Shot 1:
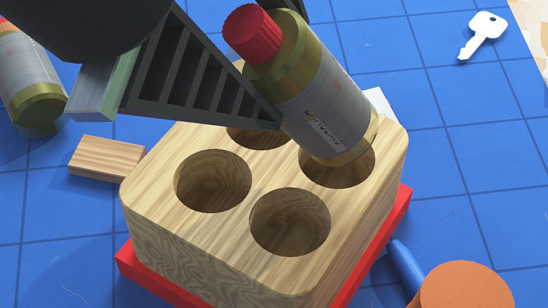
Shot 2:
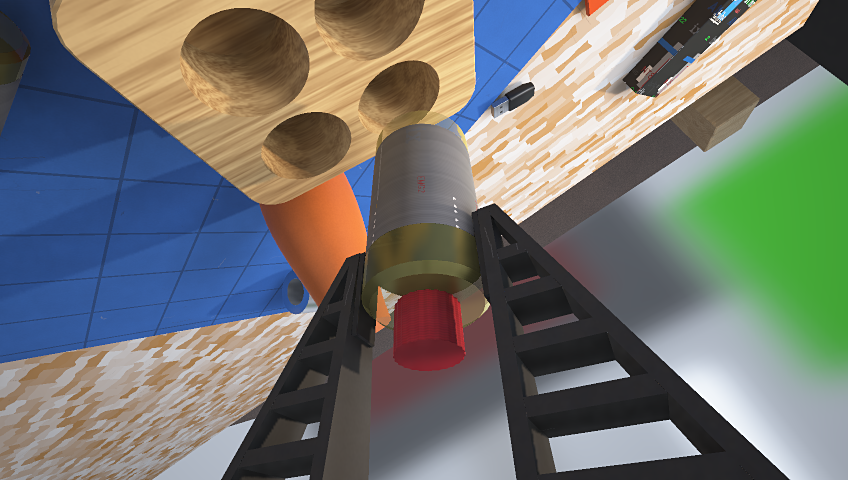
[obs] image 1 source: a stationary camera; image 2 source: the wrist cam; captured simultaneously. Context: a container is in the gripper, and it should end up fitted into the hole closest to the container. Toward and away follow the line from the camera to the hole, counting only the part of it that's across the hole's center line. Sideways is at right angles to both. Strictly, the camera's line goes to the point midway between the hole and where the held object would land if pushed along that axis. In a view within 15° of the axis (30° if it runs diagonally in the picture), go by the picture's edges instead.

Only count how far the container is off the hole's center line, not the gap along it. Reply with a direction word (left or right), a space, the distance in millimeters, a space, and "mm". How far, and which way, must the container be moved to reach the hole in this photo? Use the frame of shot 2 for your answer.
right 2.6 mm
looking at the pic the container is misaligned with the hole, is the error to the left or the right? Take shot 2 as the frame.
to the left
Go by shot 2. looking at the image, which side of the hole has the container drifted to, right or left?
left
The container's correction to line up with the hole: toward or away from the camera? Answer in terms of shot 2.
Toward
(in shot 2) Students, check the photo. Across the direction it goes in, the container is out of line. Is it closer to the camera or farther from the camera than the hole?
Farther
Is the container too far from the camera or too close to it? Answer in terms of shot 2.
Too far from the camera, by 2.5 mm.
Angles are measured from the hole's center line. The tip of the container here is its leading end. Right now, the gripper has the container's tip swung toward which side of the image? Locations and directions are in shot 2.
Right
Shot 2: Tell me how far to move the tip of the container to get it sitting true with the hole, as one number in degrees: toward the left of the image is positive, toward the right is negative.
16.7°
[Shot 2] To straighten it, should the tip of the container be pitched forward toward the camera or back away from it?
The tip should be pitched forward toward the camera.
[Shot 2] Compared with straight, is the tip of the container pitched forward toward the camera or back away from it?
The tip is pitched back away from the camera.
